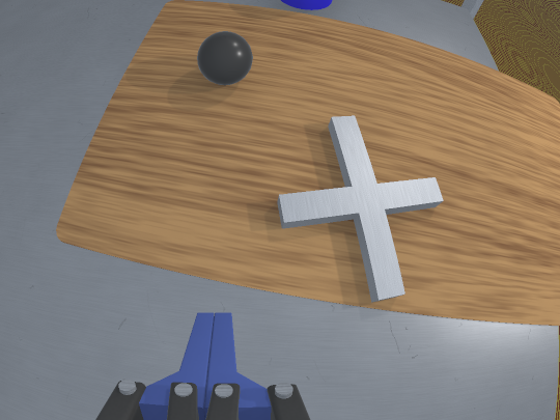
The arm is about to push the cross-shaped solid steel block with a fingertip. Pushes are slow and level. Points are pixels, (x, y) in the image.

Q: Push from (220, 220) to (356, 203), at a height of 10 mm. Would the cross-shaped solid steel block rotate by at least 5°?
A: No.
